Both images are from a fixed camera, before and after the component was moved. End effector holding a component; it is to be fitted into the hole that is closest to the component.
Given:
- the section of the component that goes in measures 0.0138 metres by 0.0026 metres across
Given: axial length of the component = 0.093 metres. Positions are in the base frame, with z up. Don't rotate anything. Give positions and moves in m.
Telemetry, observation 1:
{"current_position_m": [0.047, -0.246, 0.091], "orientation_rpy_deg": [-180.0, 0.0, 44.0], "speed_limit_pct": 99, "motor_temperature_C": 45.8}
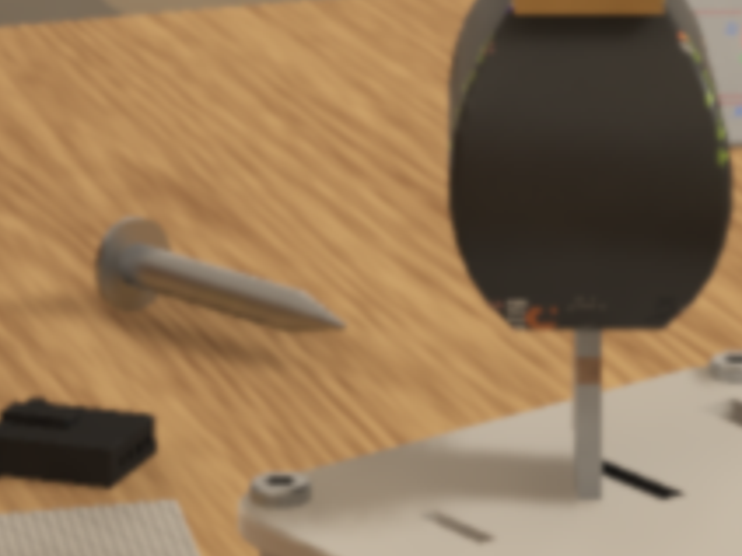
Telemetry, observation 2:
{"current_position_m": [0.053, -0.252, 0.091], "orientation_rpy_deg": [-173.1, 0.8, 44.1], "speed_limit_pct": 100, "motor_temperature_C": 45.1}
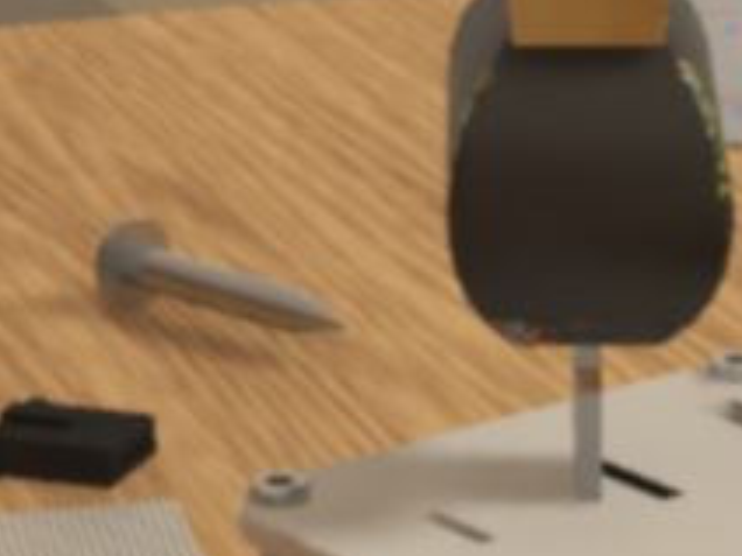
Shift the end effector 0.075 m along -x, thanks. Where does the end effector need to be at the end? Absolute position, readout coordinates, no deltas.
[-0.022, -0.252, 0.091]

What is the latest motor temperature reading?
45.1 C
